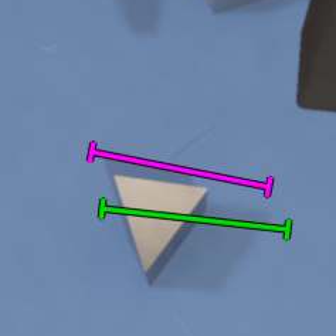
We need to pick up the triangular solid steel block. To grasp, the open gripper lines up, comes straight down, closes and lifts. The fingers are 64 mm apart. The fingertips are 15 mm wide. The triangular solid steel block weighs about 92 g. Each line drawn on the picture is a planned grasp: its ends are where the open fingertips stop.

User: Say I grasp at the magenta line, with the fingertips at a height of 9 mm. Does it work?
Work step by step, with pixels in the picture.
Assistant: Open fingertips: [91, 151] and [268, 187]
Way in: clear.
Between the pads: nothing. They close 3 mm to the side of it.
Answer: No.
